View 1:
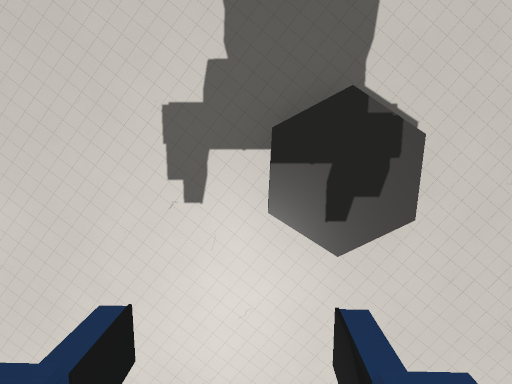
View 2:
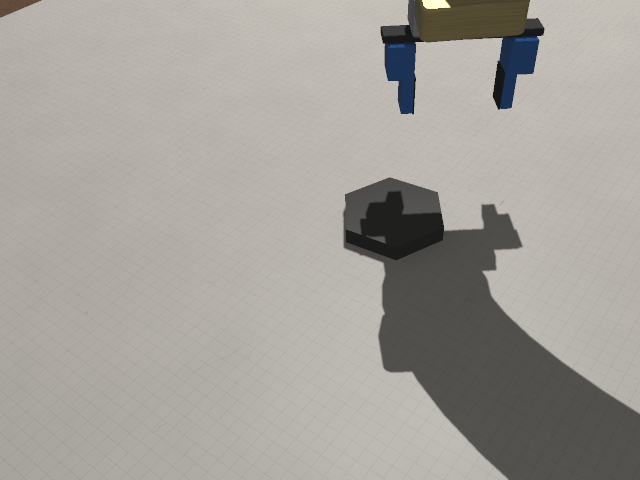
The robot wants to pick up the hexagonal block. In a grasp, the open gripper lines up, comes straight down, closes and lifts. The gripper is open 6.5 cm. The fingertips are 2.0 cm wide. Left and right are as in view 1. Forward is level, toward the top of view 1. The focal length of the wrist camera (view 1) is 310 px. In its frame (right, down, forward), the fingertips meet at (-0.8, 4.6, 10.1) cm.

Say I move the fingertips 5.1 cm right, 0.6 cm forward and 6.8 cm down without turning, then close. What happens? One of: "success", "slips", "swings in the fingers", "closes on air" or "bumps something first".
slips

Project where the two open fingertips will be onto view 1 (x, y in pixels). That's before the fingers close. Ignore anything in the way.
(280, 248) and (402, 250)
